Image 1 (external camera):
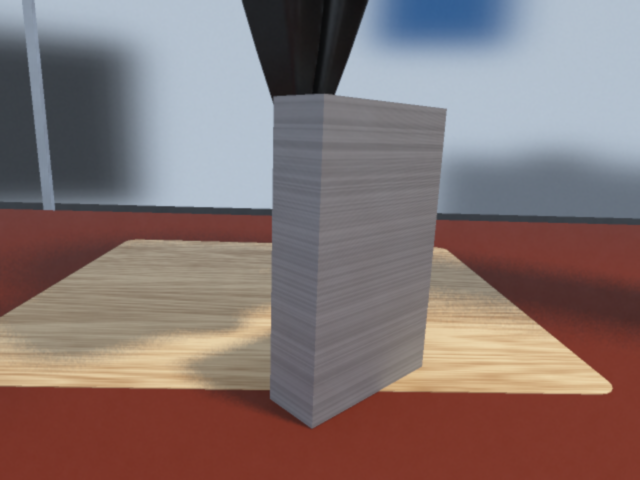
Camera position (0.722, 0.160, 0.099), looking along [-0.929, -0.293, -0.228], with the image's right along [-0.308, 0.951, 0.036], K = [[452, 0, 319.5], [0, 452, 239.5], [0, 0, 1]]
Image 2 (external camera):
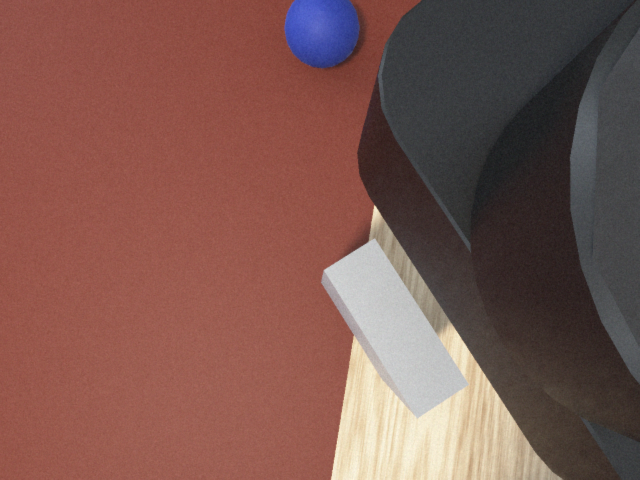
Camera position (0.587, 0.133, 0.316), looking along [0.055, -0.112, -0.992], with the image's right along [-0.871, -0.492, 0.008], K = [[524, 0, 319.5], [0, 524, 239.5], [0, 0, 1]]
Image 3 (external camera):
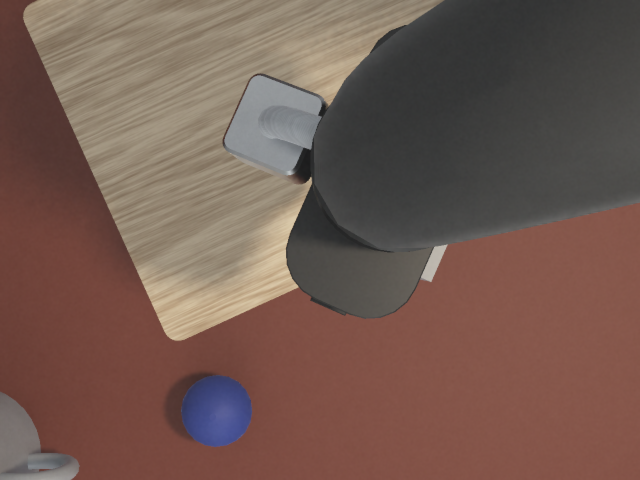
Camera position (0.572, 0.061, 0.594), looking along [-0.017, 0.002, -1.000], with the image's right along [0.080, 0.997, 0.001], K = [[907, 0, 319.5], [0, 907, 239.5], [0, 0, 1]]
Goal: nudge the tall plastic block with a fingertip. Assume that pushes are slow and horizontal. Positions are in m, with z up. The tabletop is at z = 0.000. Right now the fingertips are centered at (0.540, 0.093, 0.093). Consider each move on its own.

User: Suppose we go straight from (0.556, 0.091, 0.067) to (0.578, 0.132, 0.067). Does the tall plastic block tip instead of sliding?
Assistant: Yes.

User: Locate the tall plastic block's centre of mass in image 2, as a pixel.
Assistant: (378, 322)

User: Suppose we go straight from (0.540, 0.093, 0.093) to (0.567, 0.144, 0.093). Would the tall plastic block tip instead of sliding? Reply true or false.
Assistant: true
